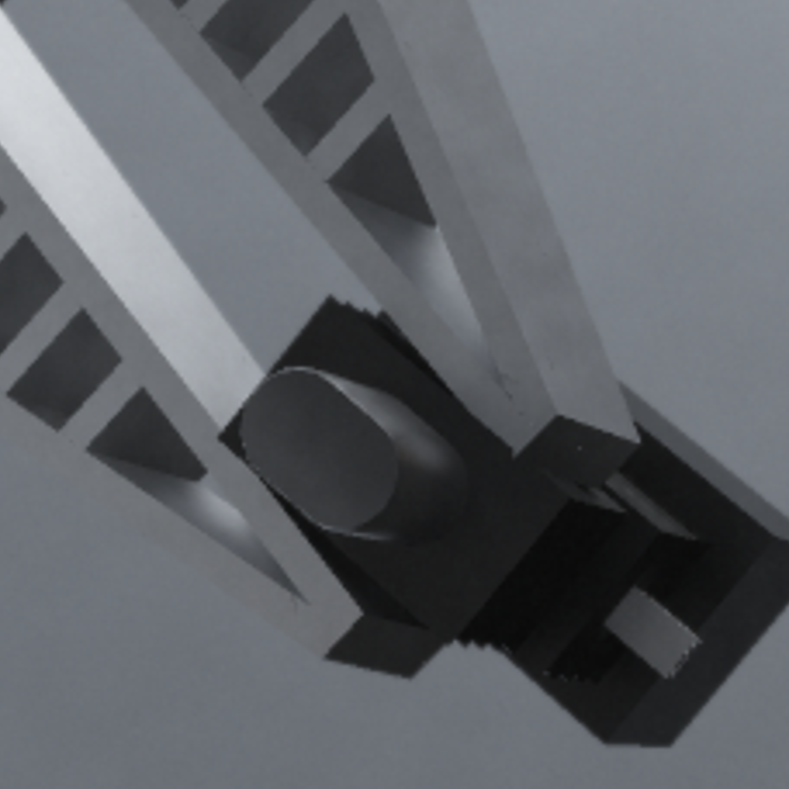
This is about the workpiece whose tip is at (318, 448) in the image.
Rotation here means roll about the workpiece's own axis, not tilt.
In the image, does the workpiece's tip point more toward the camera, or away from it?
toward
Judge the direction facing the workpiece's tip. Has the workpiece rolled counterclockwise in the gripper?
yes
